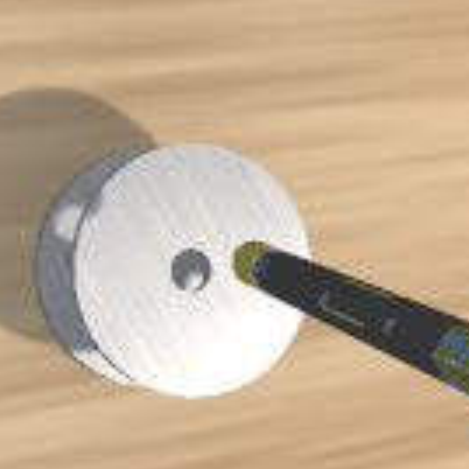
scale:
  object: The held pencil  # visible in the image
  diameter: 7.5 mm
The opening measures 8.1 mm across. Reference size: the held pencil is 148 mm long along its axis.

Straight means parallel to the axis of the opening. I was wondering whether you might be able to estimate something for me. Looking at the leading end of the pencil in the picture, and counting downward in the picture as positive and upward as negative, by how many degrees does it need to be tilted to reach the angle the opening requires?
+6°

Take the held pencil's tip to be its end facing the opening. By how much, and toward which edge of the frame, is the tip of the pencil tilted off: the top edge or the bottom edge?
6° toward the top edge

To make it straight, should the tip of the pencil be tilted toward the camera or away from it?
The tip should be tilted 10° toward the camera.

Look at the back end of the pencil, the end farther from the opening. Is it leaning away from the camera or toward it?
Toward it
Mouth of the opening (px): [191, 270]
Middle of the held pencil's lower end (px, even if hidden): [252, 262]
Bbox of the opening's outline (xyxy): [170, 249, 211, 292]
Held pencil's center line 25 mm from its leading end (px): [290, 278]
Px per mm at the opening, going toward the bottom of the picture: 5.4
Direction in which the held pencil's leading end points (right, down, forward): [-0.31, -0.19, 0.93]
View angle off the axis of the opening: 22°
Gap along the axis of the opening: 26.3 mm
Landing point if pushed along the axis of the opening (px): [194, 260]
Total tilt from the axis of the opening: 11°
